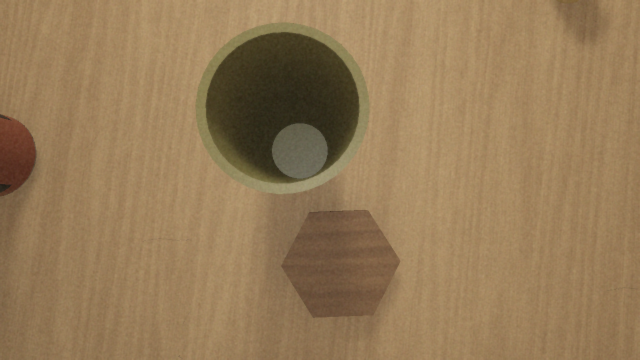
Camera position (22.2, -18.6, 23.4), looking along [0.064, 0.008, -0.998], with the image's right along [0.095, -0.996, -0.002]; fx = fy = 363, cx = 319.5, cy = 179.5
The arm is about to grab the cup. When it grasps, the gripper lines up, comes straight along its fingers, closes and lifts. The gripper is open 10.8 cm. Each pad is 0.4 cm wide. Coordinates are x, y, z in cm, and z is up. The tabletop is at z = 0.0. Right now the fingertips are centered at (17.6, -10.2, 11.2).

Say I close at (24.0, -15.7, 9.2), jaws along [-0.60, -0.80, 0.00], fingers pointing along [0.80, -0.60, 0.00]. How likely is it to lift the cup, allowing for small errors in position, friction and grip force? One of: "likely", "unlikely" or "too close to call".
unlikely
